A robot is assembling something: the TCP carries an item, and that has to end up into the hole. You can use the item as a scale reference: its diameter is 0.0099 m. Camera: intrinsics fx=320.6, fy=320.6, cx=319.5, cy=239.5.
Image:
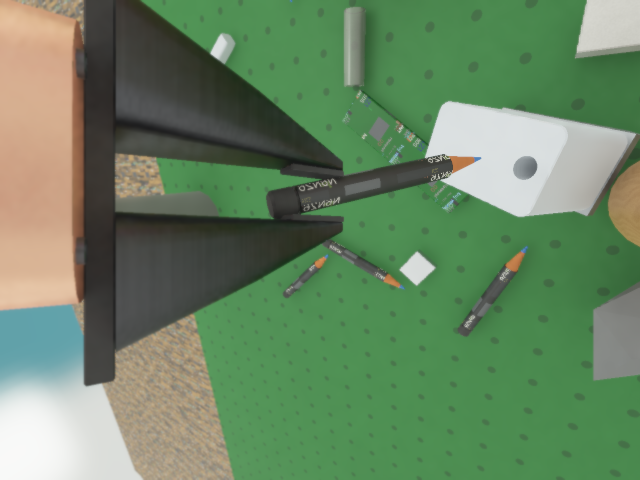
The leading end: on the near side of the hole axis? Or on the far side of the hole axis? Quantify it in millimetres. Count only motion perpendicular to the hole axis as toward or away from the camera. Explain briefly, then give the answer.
Leading end at (480, 158), hole at (524, 167)
Gap along the axis ≈ 24.2 mm
Pushed straight in, it lands at (514, 159)
Its miss has a component of 11.7 px to the far side
Scale that way ≈ 2.21 px/mm
Offset = 11.7 / 2.21 = 5.3 mm
=> Far side, 5.3 mm
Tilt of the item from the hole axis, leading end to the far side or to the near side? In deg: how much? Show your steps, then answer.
If it were straight, the item would be seen about 36° from end-on
It's seen about 43° from end-on
Its tail end leans 43 - 36 = 7° to the far side, so its leading end points to the near side
=> Near side, 7°
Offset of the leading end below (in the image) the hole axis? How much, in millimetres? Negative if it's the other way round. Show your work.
Leading end at (480, 158), hole at (524, 167)
Gap along the axis ≈ 24.2 mm
Pushed straight in, it lands at (514, 159)
Its miss has a component of 8.3 px toward the top of the picture
Scale that way ≈ 2.3 px/mm
Offset = 8.3 / 2.3 = 3.6 mm
=> -3.6
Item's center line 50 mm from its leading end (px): (380, 180)
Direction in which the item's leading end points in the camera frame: [0.91, -0.25, 0.32]
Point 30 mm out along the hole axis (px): (481, 167)
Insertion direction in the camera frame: [0.88, -0.10, 0.47]
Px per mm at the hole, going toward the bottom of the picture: 2.3
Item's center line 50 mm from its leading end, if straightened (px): (388, 154)
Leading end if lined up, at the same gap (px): (490, 167)
